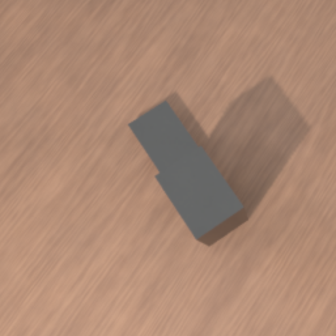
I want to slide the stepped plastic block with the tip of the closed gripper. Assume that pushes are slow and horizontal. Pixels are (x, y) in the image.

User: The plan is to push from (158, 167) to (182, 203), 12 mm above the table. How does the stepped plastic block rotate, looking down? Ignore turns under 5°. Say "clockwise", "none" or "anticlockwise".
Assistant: anticlockwise
